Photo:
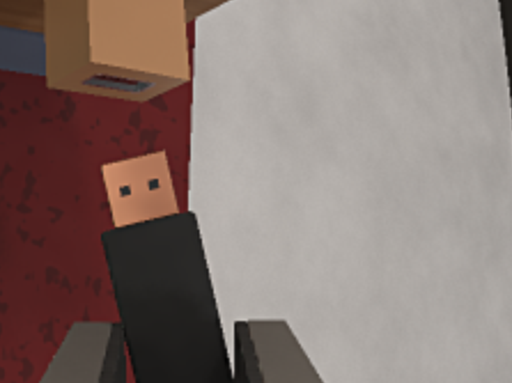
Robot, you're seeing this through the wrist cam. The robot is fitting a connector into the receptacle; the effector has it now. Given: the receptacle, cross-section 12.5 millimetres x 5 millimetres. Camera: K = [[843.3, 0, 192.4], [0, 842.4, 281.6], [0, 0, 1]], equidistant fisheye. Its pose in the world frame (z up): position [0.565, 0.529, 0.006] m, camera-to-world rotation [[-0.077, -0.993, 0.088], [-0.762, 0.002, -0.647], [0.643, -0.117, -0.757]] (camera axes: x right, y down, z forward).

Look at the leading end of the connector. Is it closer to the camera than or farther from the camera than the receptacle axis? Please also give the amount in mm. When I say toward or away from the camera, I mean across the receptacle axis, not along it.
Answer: Closer, 0.3 mm
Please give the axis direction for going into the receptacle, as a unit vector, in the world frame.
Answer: [1.00, 0.00, 0.00]
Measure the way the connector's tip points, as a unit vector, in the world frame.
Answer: [0.98, 0.21, 0.01]
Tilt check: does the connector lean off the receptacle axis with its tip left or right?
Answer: Left
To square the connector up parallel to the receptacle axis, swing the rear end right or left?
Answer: Left
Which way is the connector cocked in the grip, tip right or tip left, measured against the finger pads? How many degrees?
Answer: Left, 13°
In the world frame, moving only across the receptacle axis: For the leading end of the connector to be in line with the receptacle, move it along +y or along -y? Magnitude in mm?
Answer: +y, 1.2 mm
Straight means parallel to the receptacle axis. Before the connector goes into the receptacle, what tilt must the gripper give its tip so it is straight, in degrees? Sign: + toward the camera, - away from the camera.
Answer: -8°
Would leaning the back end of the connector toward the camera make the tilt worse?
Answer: No
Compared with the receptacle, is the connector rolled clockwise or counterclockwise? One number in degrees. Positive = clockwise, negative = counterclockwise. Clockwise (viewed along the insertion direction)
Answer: -39
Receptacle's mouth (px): (118, 83)
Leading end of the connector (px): (132, 158)
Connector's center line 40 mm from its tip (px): (182, 368)
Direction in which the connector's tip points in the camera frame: [-0.23, -0.97, -0.05]
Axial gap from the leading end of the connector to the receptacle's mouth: 15.0 mm
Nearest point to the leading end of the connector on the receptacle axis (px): (123, 159)
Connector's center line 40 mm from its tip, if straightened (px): (148, 376)
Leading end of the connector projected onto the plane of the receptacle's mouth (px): (127, 82)
